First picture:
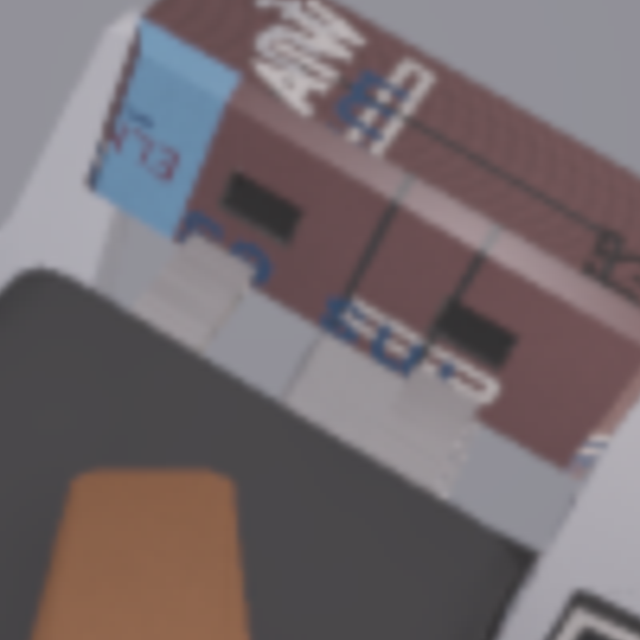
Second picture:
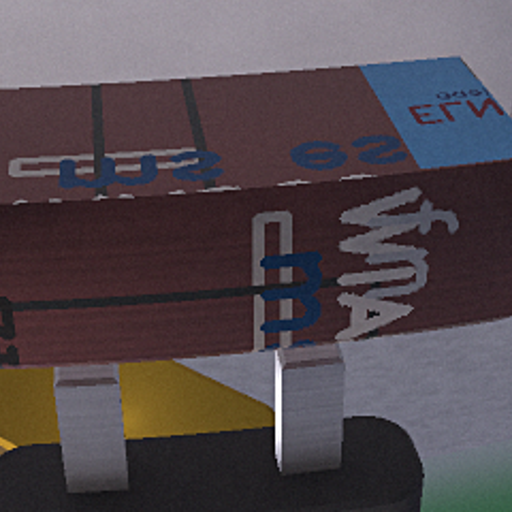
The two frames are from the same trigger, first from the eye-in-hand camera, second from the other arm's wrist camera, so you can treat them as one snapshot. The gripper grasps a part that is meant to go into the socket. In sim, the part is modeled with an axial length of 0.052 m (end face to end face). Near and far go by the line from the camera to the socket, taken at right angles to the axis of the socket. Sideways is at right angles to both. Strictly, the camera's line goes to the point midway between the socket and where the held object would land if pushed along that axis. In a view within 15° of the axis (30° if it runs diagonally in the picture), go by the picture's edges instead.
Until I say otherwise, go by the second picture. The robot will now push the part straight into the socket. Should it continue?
Yes. It's lined up and straight, so push it straight in.
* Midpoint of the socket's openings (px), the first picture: (366, 271)
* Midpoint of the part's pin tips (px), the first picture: (330, 327)
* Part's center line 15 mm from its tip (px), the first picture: (253, 442)
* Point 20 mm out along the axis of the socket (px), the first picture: (269, 416)
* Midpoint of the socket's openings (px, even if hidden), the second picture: (197, 296)
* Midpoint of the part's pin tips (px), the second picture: (198, 361)
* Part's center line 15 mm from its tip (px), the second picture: (203, 470)
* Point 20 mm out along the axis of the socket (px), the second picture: (203, 448)
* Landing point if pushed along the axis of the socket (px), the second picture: (196, 297)
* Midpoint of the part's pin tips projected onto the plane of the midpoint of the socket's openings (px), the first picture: (366, 273)
